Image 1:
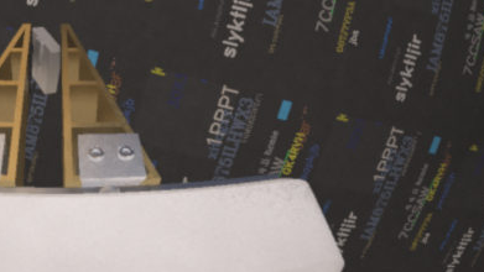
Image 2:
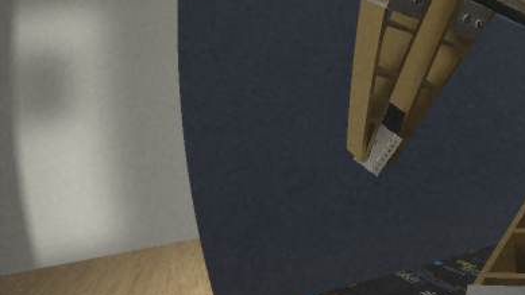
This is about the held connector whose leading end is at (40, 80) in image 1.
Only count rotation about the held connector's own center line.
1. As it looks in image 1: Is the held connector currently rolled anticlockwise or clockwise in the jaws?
anticlockwise

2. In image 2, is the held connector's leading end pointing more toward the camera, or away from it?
toward
